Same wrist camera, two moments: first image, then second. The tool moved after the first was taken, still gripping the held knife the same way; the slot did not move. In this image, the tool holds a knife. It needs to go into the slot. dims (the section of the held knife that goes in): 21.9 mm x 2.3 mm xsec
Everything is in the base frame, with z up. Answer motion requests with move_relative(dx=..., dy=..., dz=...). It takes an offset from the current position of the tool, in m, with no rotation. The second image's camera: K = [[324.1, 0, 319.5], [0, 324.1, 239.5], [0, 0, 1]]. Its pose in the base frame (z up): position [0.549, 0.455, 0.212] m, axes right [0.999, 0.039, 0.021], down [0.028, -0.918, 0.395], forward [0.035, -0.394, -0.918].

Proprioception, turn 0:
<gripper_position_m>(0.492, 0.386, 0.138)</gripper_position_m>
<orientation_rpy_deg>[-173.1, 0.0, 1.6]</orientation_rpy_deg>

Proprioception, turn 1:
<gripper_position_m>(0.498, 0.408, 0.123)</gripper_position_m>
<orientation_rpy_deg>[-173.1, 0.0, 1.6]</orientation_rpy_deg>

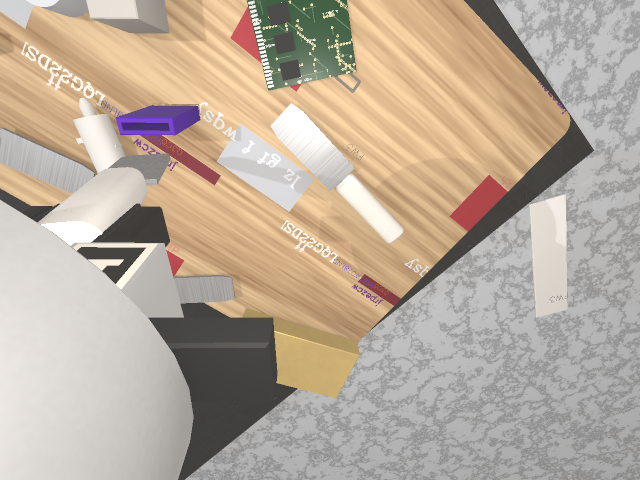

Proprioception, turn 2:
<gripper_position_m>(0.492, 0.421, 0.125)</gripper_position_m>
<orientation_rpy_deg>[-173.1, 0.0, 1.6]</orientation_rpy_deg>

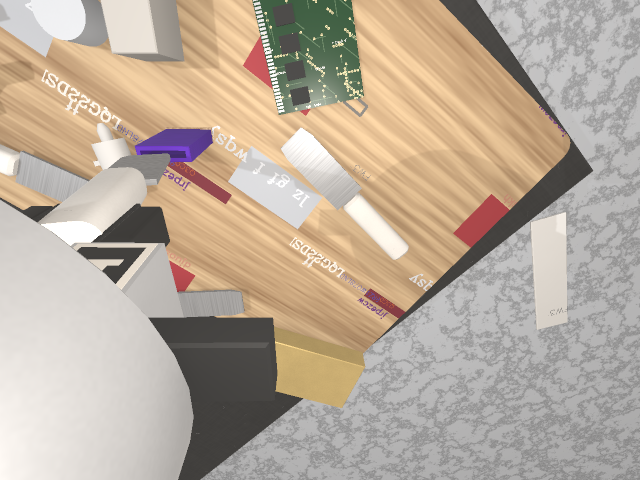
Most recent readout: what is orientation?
[-173.1, 0.0, 1.6]
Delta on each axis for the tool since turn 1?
(-0.006, 0.013, 0.002)
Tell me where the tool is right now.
(0.492, 0.421, 0.125)
